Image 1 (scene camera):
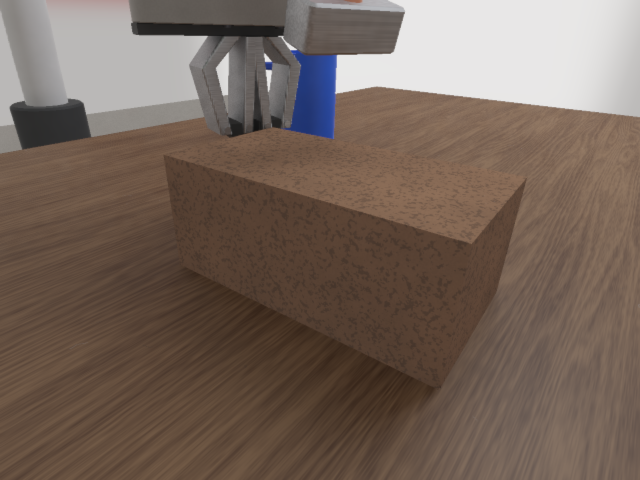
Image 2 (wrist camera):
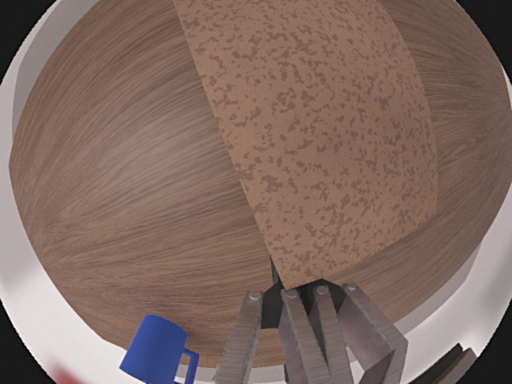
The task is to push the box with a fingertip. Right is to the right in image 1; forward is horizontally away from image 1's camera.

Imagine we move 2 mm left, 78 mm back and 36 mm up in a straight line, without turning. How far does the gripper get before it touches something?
About 3 mm
